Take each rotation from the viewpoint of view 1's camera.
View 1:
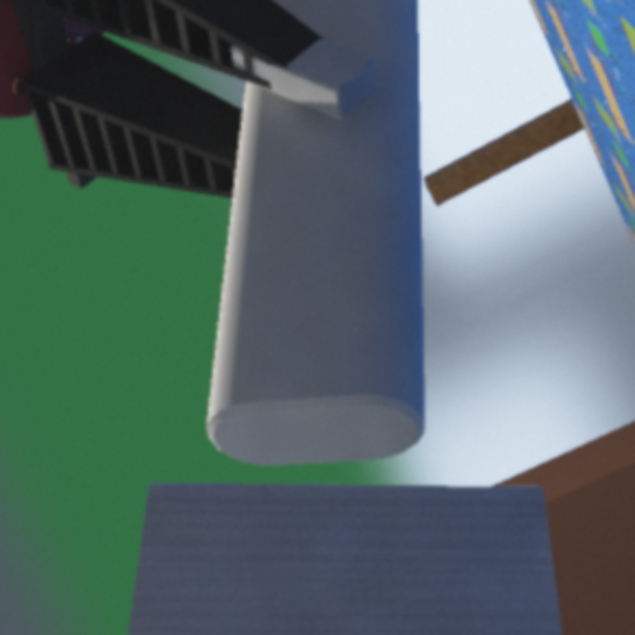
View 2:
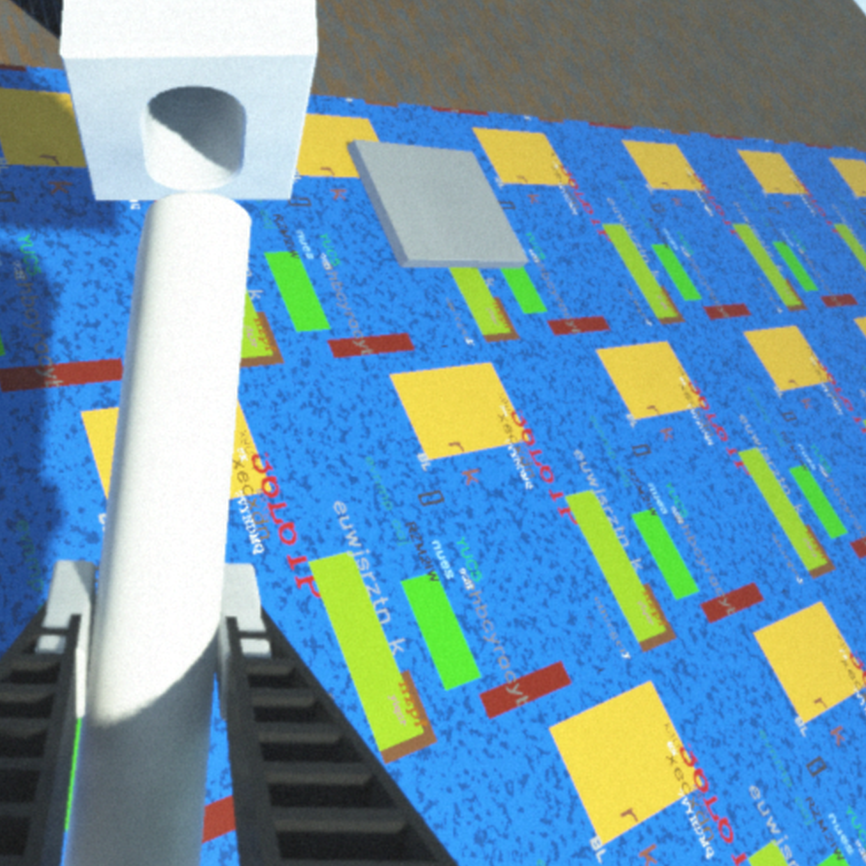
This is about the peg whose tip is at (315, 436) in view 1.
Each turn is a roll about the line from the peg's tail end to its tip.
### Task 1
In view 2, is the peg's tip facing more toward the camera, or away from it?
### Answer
away
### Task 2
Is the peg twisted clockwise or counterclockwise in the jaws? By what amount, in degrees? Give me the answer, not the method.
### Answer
6° counterclockwise
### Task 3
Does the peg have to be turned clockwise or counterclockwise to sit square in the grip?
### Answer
clockwise
